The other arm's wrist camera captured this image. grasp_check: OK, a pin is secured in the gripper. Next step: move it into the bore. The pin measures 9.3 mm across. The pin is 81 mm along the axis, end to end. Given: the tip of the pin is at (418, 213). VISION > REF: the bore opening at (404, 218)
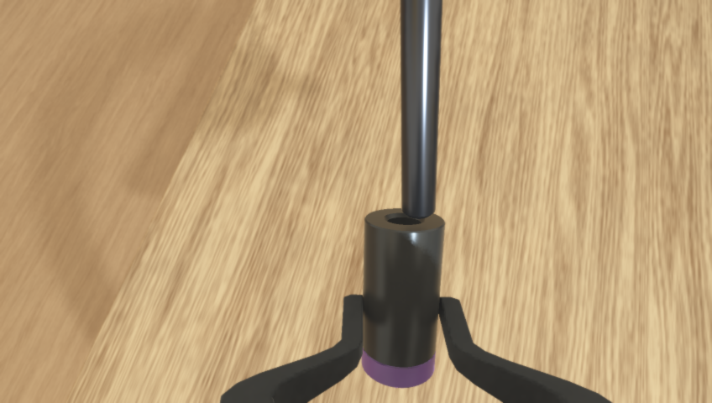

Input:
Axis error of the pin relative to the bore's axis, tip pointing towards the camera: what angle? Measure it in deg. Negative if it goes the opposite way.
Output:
-11
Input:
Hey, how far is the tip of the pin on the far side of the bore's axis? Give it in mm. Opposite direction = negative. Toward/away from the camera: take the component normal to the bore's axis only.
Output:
-2.8
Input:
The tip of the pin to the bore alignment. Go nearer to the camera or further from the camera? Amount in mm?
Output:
2.8 mm further
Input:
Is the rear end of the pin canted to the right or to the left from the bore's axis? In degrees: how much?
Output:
2 degrees left
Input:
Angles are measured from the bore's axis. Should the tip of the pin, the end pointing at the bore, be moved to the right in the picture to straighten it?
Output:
No
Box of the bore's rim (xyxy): [387, 213, 421, 223]
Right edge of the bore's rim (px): (421, 219)
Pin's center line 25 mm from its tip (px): (419, 124)
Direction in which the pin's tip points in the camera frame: [0.06, 0.91, 0.42]
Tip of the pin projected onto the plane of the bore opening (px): (417, 222)
